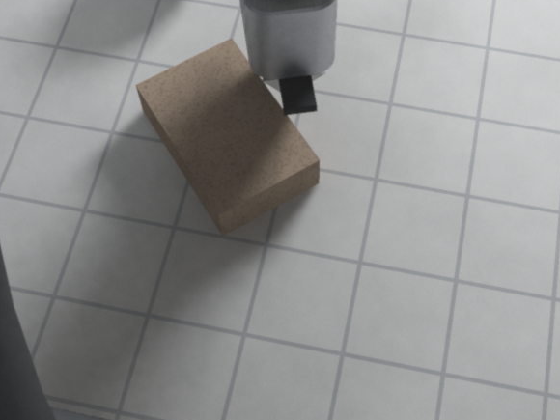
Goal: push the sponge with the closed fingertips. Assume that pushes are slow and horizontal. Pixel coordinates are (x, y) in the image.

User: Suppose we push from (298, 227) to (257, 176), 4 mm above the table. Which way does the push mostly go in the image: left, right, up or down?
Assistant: up

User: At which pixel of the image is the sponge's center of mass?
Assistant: (227, 134)

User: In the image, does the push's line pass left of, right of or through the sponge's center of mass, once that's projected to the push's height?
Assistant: Through it

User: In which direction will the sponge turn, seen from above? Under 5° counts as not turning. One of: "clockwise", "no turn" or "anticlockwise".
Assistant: no turn
